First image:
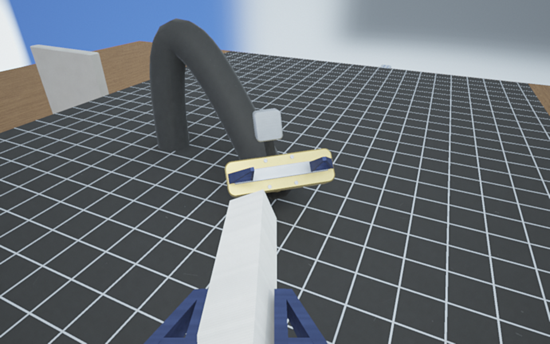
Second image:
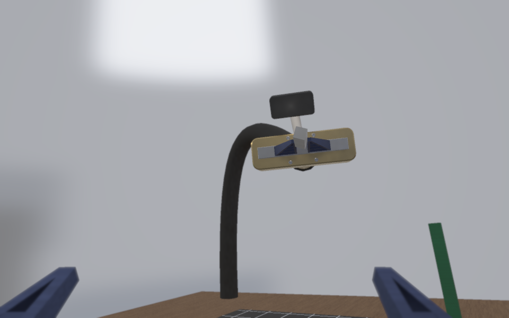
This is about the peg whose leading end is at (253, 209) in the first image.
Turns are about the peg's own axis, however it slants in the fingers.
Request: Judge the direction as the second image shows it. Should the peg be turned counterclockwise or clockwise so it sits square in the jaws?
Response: Counterclockwise
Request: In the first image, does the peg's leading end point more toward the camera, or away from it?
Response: Away
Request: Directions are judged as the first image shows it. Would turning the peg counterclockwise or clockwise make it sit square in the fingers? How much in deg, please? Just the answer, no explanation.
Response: 21 degrees clockwise
